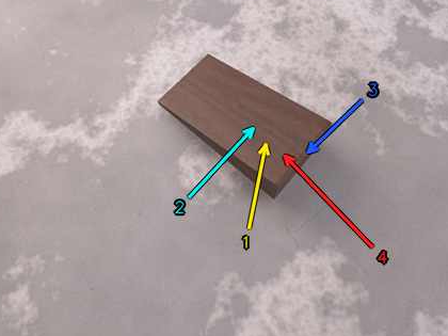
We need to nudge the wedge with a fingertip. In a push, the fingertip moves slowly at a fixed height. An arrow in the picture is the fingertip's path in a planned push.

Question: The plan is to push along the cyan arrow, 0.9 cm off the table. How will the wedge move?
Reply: It slides along with almost no turn.
